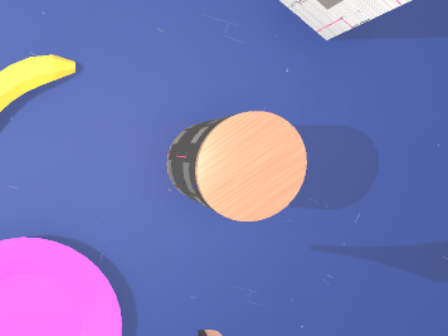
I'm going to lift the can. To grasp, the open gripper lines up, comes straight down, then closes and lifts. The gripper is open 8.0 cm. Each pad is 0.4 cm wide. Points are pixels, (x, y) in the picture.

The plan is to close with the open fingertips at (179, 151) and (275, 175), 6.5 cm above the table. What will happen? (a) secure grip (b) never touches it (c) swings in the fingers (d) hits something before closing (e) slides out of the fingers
a
